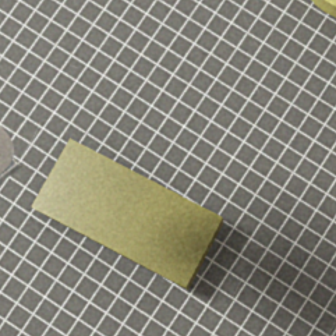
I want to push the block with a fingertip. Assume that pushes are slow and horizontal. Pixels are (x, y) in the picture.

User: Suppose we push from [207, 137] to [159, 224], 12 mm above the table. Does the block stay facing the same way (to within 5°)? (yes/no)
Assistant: no
